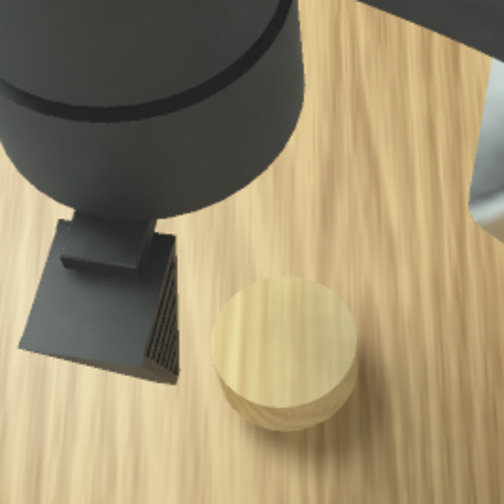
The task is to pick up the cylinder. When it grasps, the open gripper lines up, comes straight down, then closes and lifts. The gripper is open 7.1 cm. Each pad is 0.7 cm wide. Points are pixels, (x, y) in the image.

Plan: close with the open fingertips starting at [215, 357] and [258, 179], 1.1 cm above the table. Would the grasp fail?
Yes.
